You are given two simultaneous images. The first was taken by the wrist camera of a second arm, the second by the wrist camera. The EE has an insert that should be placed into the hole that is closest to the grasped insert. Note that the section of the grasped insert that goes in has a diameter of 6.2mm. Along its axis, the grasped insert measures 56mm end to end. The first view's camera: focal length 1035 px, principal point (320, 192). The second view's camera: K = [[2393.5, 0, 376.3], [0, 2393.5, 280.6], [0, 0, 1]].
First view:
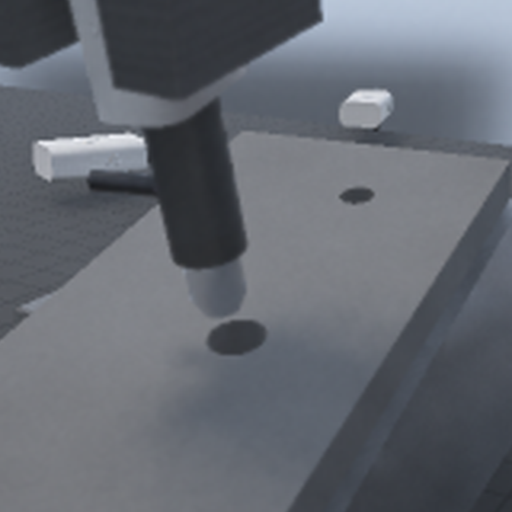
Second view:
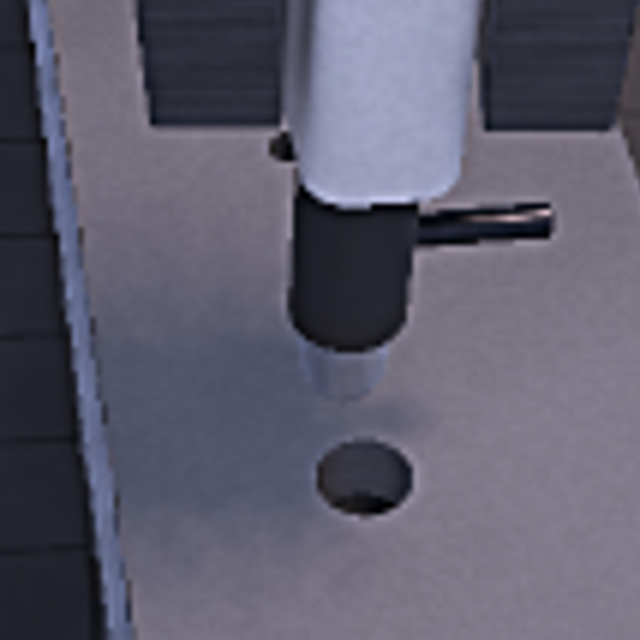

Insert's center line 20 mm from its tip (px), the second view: (359, 176)
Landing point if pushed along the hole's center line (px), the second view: (339, 441)
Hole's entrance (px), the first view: (236, 337)
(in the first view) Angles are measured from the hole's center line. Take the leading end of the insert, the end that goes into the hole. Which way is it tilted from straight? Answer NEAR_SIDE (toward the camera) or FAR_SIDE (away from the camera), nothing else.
NEAR_SIDE
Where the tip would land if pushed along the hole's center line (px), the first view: (230, 357)
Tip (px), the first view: (222, 307)
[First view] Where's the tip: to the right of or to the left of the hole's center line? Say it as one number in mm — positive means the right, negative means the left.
-1.1
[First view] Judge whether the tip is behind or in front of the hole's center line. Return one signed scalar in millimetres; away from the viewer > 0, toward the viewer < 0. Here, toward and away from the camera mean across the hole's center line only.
-3.7
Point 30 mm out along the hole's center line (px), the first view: (197, 99)
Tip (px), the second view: (340, 379)
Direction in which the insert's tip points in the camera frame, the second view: [-0.07, 0.69, 0.72]
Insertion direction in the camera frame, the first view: [0.10, 0.88, 0.47]
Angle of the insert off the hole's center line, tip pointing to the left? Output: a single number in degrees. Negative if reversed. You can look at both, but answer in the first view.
-2
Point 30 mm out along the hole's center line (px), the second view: (375, 177)
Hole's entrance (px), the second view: (364, 477)
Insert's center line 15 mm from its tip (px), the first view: (196, 185)
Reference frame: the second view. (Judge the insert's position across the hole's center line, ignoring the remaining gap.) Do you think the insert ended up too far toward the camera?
No
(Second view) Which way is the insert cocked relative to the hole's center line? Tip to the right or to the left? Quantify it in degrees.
3° left
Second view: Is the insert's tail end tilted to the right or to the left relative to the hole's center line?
Right
